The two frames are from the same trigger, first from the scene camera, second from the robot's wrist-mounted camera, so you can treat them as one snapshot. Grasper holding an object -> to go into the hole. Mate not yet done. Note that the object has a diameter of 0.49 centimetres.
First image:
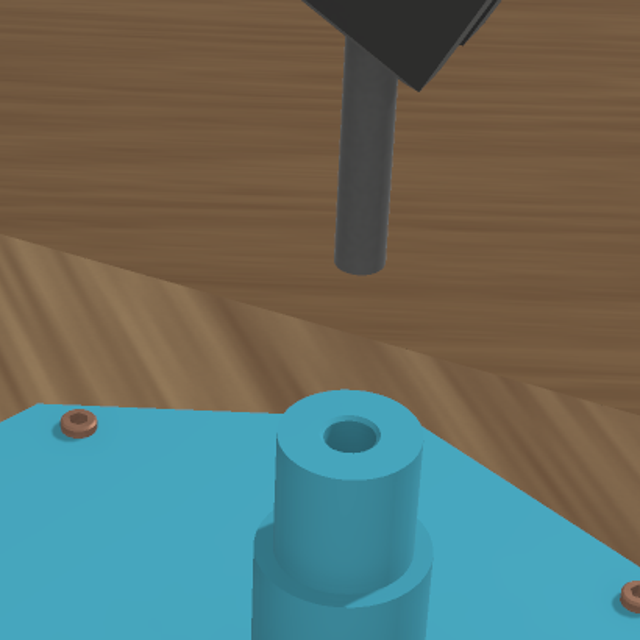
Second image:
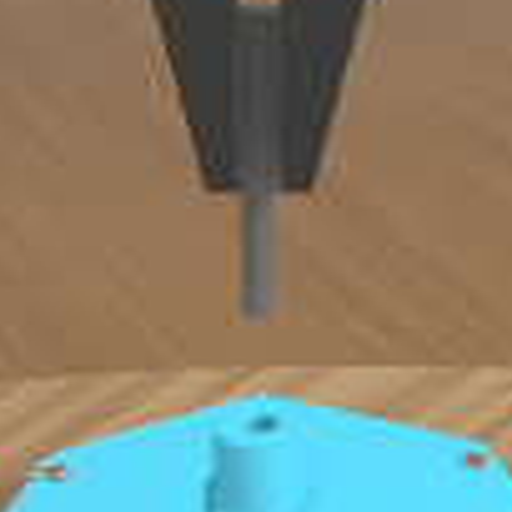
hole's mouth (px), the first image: [350, 433]
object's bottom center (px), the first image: [359, 260]
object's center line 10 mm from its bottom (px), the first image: [365, 168]
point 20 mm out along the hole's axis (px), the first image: [360, 265]
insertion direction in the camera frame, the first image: [-0.02, 0.75, 0.66]
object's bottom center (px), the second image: [258, 311]
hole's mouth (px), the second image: [259, 421]
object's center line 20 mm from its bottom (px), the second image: [258, 192]
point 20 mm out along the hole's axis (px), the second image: [259, 314]
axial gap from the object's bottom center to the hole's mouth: 20.6 mm
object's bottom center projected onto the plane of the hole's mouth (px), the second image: [258, 421]
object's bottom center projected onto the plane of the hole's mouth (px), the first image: [349, 434]

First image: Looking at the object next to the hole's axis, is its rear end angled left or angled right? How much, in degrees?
0 degrees
